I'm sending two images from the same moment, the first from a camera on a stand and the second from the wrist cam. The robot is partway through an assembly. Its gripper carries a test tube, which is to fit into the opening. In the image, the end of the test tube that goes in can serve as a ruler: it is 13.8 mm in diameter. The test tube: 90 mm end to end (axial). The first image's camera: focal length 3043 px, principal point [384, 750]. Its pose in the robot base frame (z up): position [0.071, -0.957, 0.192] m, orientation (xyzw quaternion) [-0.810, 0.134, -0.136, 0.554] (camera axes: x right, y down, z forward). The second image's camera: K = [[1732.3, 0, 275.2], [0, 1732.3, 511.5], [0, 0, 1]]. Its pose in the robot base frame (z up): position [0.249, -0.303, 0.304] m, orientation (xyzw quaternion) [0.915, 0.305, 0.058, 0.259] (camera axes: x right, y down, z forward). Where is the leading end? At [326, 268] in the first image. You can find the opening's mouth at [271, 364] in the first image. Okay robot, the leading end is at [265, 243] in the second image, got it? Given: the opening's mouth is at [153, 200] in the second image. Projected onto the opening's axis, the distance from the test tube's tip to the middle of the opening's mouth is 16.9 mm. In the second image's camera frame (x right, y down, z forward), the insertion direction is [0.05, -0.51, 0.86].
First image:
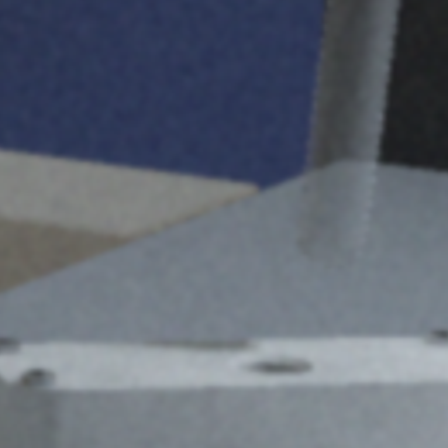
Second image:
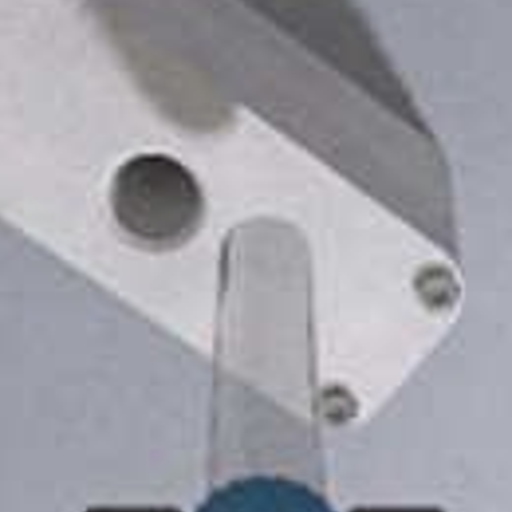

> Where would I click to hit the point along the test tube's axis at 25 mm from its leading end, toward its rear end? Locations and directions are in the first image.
[343, 145]

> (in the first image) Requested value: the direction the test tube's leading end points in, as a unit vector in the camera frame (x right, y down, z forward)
[-0.14, 0.94, 0.32]

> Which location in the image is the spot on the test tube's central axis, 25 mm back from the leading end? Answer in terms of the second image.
[265, 322]

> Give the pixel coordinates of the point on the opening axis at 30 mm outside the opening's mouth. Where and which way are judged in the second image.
[129, 277]

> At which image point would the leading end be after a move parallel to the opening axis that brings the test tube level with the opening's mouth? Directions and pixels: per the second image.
[271, 202]

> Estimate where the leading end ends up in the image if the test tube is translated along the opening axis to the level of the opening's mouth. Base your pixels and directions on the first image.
[321, 350]

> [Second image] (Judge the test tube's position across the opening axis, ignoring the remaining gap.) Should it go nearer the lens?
No

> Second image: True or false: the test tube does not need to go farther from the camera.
False

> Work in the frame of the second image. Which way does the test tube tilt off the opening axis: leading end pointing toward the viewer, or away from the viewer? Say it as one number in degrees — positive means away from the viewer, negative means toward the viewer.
-2

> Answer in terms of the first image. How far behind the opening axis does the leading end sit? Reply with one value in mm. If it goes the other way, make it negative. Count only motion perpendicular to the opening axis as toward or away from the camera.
15.4

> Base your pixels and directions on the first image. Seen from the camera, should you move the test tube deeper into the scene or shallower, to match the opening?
Shallower
